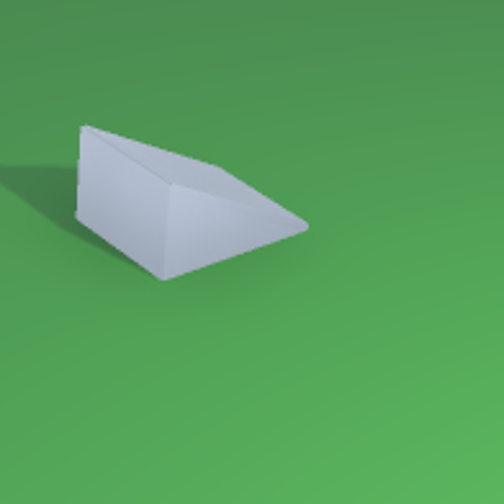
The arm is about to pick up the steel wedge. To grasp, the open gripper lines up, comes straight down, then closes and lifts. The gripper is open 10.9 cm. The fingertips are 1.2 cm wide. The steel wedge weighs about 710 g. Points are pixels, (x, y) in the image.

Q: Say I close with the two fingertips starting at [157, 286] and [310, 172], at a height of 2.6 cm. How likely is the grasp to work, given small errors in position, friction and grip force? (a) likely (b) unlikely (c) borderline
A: b
